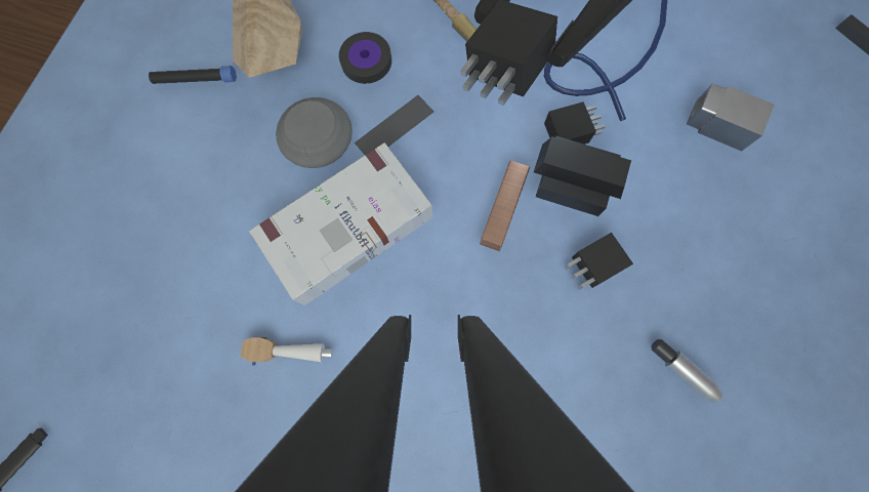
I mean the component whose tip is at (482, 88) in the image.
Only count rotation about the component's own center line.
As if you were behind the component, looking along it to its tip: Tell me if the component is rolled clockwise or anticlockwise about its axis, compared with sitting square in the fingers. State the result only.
clockwise

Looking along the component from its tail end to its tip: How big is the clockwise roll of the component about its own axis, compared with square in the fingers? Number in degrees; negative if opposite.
+14

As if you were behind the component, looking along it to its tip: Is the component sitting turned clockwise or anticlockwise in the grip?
clockwise

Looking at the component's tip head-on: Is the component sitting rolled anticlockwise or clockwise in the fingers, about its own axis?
anticlockwise
